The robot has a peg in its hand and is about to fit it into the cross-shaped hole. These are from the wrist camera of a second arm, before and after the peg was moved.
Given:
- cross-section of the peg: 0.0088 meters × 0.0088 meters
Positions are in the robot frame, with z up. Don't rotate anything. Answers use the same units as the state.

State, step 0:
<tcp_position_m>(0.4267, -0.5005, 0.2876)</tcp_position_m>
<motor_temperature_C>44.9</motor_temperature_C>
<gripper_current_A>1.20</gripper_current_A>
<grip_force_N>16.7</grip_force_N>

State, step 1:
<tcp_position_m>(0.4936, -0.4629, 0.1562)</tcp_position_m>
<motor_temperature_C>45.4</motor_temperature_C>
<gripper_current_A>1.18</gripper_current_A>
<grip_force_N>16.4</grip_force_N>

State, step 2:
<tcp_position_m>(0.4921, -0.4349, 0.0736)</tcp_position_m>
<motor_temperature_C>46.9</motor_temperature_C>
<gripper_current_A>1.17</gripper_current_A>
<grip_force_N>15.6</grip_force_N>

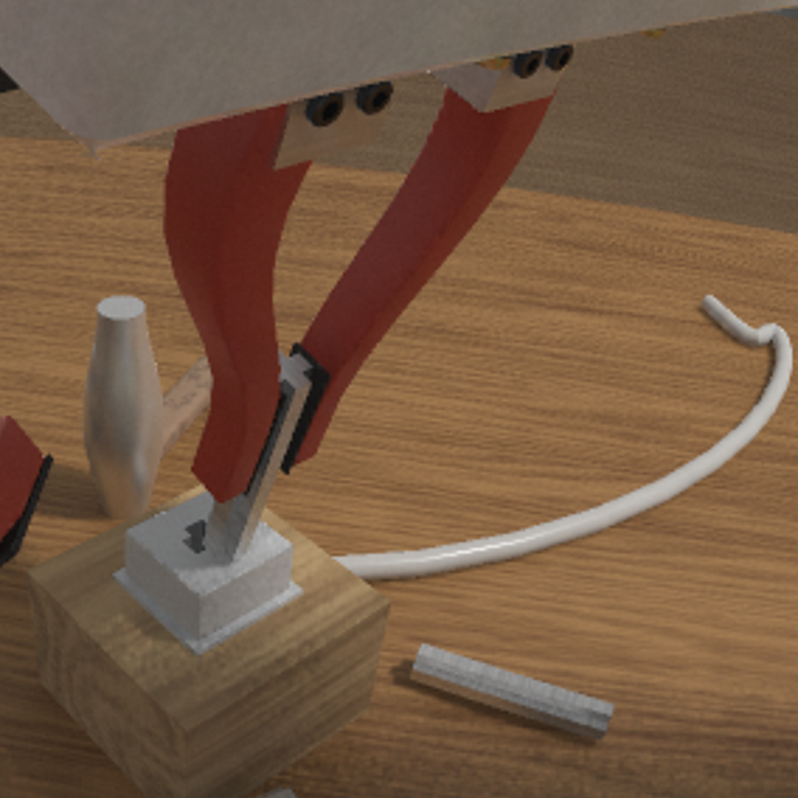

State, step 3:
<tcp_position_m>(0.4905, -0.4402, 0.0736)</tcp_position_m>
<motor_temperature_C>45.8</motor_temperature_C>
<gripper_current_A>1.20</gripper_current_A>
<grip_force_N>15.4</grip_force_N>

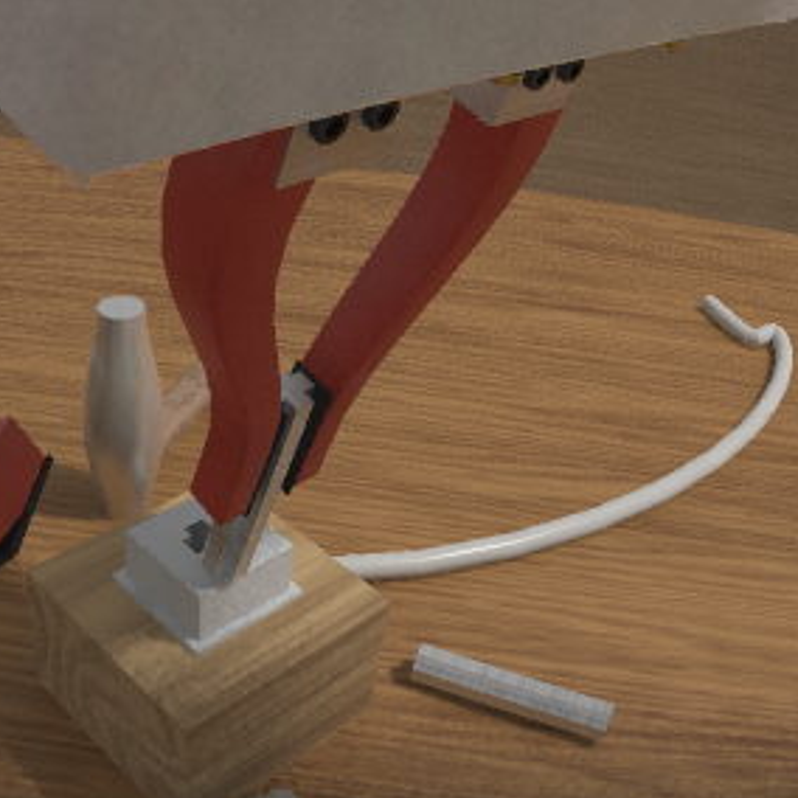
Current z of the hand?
0.0736
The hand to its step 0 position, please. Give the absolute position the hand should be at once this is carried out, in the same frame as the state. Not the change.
(0.4267, -0.5005, 0.2876)
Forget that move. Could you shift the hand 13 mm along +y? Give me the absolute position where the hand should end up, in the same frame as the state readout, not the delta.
(0.4905, -0.4272, 0.0736)
